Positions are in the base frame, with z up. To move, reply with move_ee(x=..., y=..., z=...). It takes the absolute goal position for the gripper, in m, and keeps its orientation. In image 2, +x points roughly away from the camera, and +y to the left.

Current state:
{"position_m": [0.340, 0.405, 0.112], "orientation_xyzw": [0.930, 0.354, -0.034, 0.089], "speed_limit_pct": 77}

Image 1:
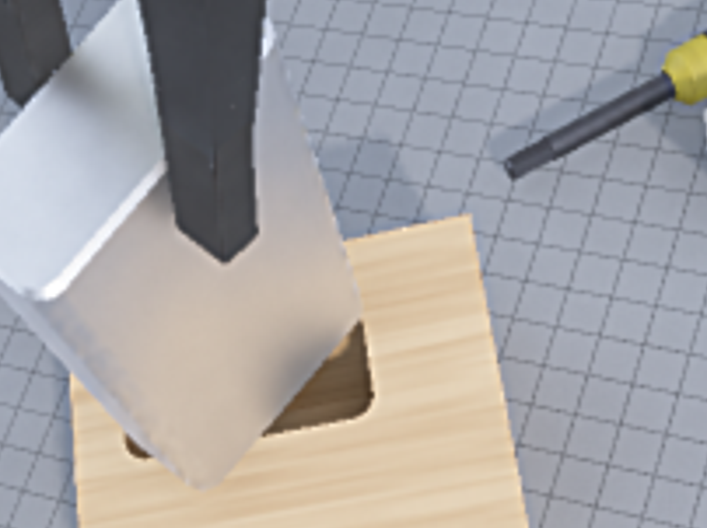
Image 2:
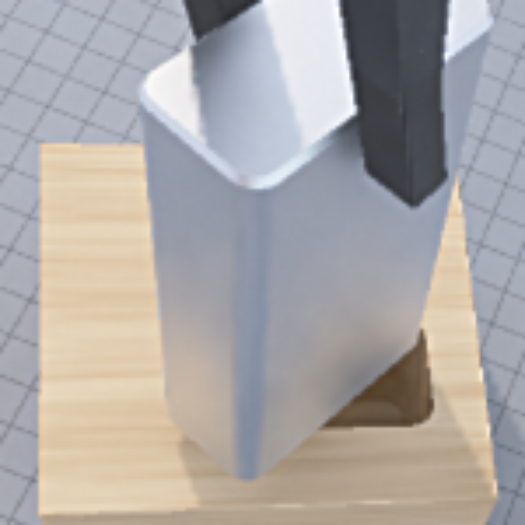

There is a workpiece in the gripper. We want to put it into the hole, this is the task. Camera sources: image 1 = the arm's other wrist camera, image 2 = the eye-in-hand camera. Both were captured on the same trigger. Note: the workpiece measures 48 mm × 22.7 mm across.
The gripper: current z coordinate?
0.112
